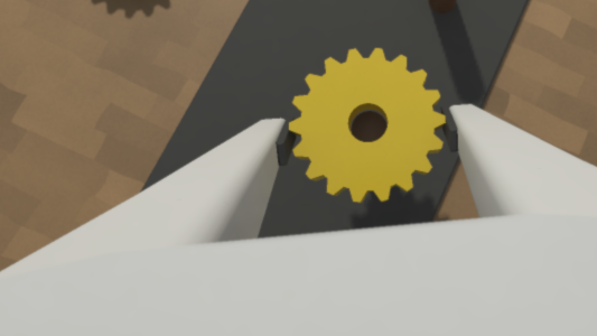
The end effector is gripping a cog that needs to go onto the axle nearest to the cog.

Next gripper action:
It's lined up and straight, so slide it straight on.

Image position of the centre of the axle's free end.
(369, 128)

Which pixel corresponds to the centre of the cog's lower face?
(369, 128)

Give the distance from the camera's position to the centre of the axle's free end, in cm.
15.3 cm

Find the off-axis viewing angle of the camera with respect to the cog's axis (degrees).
8

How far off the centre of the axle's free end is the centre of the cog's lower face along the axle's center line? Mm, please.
Can't tell exactly from nearly end-on: probably 0 to 5 mm. A side view would settle it.

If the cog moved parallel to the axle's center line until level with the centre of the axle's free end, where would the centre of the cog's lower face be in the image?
(369, 128)

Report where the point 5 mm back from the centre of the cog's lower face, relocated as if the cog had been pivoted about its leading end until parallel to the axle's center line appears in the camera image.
(368, 125)
